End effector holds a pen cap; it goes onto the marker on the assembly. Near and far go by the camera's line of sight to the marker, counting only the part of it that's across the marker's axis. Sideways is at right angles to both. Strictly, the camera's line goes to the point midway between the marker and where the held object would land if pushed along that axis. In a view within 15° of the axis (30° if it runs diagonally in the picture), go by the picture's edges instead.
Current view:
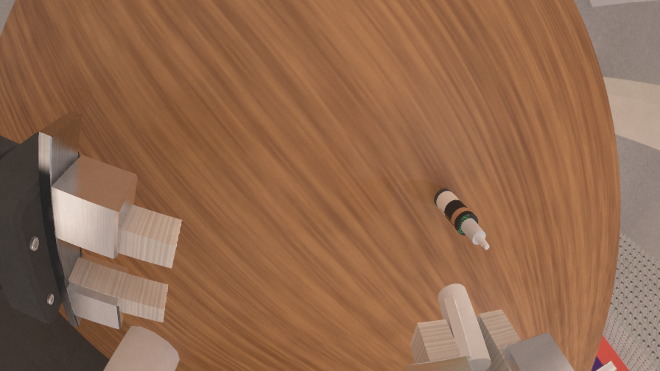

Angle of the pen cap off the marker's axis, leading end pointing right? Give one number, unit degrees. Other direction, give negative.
6.0
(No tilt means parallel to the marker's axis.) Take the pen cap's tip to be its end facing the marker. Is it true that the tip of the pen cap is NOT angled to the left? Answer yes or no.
yes
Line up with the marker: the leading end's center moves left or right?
right
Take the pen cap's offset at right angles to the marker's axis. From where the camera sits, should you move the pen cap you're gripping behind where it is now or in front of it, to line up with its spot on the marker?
In front
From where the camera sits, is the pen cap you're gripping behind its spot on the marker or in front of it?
Behind
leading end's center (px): (451, 294)
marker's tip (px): (487, 247)
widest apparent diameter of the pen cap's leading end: 29 px
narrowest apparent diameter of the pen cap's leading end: 19 px
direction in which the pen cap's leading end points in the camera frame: [0.14, -0.35, 0.93]
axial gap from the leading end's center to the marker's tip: 10 mm
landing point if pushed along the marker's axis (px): (444, 281)
